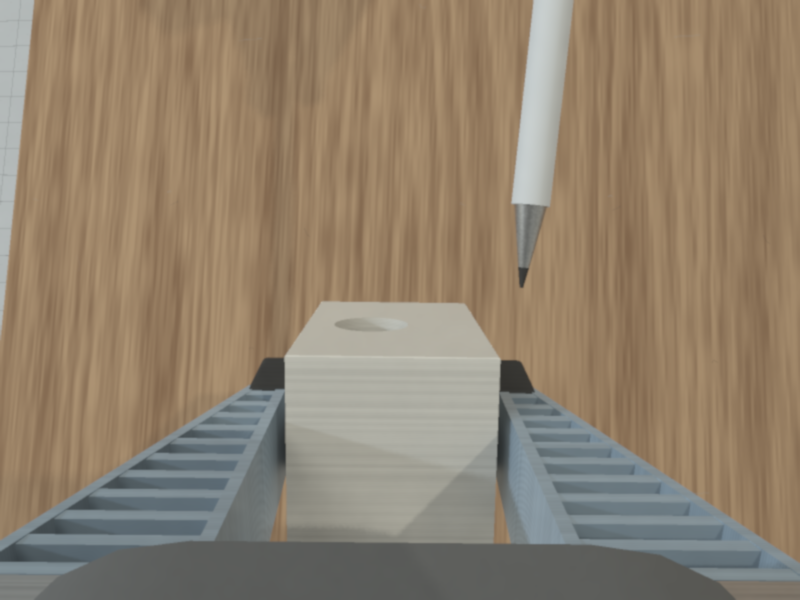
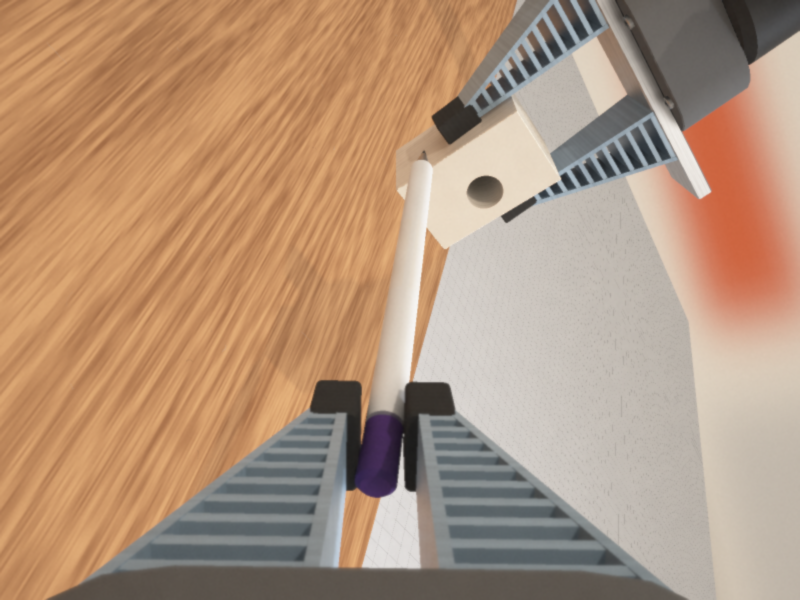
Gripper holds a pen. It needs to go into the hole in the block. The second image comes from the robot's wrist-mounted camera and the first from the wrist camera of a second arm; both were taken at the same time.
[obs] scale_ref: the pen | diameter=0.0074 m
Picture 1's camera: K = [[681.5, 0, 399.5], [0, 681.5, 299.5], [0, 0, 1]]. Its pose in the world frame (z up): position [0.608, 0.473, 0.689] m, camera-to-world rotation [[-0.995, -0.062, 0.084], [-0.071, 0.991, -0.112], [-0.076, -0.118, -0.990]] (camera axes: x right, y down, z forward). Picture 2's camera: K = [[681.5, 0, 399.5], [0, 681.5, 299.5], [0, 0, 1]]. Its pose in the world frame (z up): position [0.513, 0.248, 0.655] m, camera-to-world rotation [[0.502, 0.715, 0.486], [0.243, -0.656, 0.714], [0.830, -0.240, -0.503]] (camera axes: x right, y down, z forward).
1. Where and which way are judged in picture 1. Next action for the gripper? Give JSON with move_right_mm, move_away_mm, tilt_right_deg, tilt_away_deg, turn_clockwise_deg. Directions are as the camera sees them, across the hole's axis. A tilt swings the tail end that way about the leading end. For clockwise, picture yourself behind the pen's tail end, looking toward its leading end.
{"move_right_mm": -28.5, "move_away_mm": -10.1, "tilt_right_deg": -4, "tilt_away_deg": -3, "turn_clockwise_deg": 0}
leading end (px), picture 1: [521, 287]
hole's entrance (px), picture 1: [371, 324]
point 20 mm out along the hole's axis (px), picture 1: [372, 216]
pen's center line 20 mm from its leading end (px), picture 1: [532, 185]
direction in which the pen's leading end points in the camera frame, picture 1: [-0.09, 0.99, 0.10]
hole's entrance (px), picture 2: [485, 192]
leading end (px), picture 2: [424, 151]
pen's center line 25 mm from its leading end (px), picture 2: [419, 181]
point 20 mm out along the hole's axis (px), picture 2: [491, 218]
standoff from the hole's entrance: 6.2 mm
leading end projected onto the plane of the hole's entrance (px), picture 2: [423, 144]
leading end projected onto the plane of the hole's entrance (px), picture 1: [520, 318]
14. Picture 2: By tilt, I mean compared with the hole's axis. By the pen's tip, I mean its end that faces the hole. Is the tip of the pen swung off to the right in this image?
Yes.
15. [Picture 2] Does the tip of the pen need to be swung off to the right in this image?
No.
